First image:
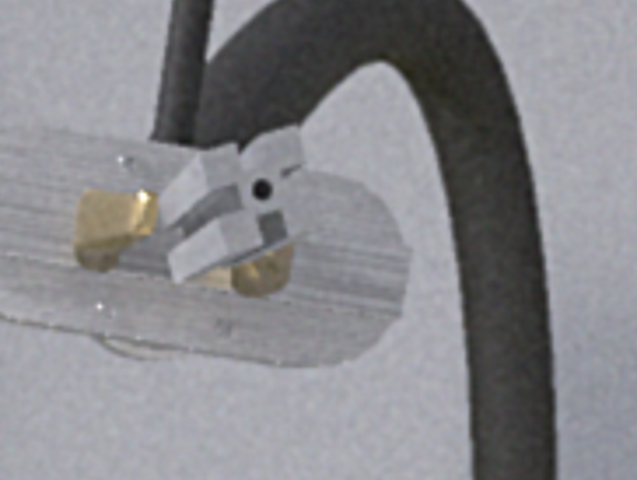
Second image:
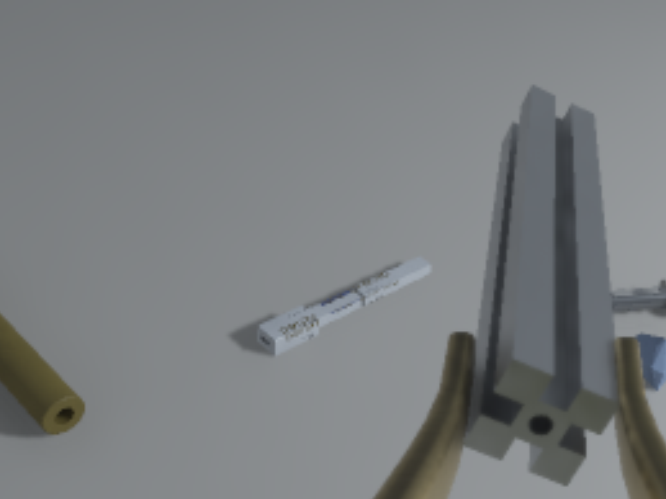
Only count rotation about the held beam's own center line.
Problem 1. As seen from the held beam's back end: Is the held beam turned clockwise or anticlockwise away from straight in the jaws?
Clockwise
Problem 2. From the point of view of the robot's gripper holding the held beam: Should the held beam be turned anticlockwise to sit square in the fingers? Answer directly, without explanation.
Yes
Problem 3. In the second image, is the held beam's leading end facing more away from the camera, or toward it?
Away
